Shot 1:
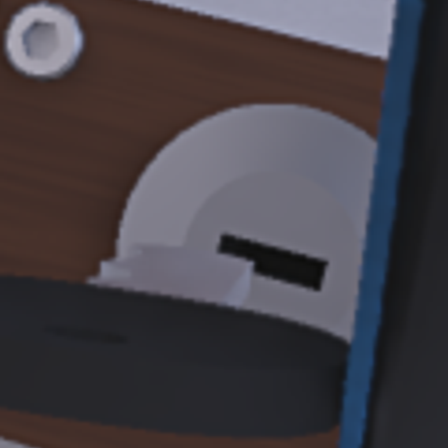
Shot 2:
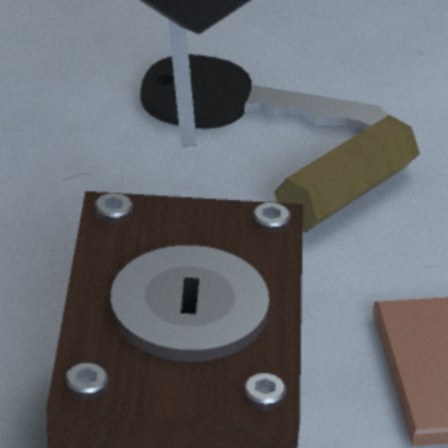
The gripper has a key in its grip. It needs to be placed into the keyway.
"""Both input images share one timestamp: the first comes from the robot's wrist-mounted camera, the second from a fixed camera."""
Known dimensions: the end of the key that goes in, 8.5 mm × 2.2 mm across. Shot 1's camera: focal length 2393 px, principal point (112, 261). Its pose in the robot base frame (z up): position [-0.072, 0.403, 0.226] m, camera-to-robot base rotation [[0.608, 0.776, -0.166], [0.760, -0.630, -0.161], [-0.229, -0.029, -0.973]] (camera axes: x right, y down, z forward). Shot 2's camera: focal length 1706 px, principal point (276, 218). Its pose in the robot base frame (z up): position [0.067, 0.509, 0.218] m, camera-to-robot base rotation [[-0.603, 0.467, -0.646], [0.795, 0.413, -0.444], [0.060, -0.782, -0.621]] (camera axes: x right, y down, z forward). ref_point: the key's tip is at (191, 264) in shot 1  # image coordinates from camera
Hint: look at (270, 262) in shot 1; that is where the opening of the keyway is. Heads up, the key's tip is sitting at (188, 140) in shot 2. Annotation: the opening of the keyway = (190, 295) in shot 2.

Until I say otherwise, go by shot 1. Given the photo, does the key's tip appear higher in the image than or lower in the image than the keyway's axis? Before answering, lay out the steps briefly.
Tip at (191, 264), keyway at (270, 262)
Gap along the axis ≈ 30.6 mm
Pushed straight in, it lands at (266, 275)
Its miss has a component of 13.0 px toward the bottom of the picture
Scale that way ≈ 12.52 px/mm
Offset = 13.0 / 12.52 = 1.0 mm
Answer: Lower
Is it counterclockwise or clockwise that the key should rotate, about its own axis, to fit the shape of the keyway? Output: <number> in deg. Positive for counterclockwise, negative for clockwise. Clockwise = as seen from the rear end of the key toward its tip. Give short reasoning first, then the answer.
Across its tip, its midline runs from (172, 261) to (210, 267)
Matched to the keyway, that would run from (172, 259) to (209, 269)
So it's rolled about 6° counterclockwise
Answer: -6
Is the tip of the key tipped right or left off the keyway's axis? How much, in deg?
6° left
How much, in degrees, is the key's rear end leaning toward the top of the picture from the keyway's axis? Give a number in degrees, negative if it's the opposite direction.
-7
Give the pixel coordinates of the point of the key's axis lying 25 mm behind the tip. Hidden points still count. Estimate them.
(147, 305)
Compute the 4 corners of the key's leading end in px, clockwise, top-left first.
(174, 245), (212, 251), (207, 283), (170, 277)
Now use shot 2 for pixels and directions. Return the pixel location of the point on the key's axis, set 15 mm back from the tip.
(181, 63)
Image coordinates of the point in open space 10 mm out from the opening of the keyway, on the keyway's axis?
(191, 247)
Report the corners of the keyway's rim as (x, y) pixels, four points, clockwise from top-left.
(183, 277), (199, 278), (196, 314), (180, 313)
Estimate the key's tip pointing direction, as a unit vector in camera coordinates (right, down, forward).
[0.04, 0.70, 0.71]
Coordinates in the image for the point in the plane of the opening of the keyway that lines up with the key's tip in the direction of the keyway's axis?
(183, 295)
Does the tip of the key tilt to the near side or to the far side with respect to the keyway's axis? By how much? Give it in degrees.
7° to the far side
